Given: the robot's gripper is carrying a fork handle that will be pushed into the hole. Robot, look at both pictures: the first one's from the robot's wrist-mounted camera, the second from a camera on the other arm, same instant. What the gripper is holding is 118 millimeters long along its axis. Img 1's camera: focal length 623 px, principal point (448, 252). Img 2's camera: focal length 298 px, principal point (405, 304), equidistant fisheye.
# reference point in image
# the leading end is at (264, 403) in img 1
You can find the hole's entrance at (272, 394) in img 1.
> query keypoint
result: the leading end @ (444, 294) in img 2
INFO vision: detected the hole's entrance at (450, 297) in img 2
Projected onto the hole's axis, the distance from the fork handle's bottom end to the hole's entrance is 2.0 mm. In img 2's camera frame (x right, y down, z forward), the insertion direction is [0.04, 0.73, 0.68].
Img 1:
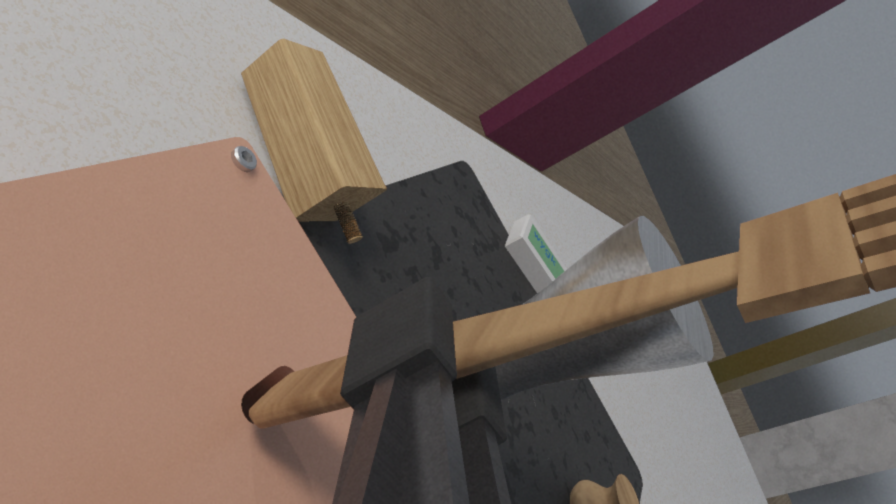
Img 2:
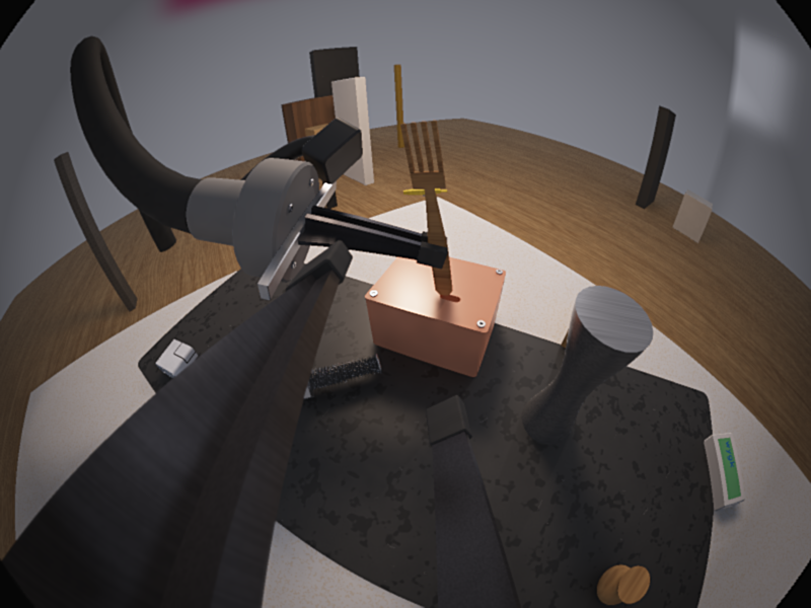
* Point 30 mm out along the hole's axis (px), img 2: (452, 262)
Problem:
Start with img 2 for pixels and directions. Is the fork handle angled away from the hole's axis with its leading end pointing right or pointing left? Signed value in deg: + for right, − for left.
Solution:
8
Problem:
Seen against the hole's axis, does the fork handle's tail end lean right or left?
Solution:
Left
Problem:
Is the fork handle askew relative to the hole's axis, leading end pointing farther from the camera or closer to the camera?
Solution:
Farther
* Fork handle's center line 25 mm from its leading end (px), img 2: (440, 266)
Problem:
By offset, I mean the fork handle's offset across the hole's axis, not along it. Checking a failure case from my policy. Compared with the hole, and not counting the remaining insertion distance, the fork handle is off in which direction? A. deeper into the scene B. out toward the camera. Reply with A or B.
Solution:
A
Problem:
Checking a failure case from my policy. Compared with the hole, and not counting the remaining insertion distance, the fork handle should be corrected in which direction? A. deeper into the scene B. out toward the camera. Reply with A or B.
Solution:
B
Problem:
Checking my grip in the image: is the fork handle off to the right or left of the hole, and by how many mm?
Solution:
Left, 4 mm
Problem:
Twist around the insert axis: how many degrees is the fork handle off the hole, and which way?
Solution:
7°, counterclockwise
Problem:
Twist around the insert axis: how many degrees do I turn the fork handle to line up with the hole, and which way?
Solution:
7°, clockwise
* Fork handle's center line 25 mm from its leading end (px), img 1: (366, 374)
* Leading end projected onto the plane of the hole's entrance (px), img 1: (257, 406)
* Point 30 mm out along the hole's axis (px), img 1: (395, 334)
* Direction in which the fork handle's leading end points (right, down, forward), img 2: [0.18, 0.70, 0.69]
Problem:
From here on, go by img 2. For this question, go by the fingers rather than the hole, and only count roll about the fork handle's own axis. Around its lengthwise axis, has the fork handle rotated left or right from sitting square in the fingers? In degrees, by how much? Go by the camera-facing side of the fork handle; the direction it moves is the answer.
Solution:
12° left
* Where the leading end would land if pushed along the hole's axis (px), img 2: (444, 296)
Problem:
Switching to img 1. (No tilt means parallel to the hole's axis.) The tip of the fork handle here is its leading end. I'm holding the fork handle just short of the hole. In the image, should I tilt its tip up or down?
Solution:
Down
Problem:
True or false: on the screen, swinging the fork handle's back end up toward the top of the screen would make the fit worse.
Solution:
False
